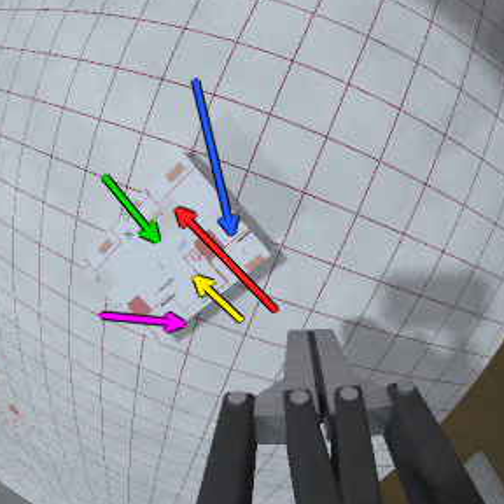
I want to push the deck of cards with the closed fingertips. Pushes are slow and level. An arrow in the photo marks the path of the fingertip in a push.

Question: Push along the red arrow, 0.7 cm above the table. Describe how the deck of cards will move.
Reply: It slides, and turns counterclockwise by about 45° (seen from above).
